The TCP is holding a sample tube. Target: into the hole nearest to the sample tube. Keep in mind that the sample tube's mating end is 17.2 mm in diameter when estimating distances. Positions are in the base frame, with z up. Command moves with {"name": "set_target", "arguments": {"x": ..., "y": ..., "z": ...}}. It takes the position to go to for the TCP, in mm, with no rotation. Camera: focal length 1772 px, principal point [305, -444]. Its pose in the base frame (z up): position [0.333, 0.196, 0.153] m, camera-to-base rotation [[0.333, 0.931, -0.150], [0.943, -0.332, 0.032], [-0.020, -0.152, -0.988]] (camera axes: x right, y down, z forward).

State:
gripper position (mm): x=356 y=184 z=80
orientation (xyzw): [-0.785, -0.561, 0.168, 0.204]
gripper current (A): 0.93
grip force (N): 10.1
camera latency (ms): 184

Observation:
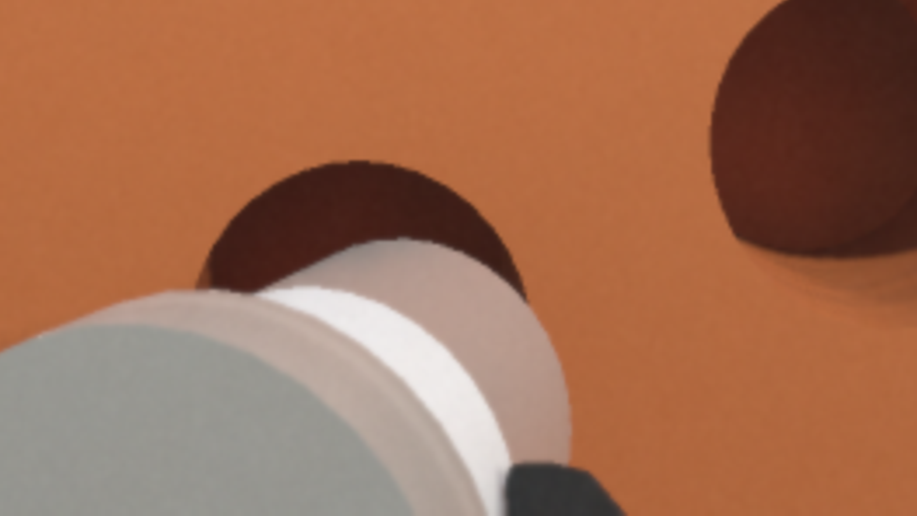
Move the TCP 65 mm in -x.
{"name": "set_target", "arguments": {"x": 291, "y": 184, "z": 80}}
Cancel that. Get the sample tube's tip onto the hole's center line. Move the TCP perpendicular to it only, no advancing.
{"name": "set_target", "arguments": {"x": 354, "y": 182, "z": 80}}
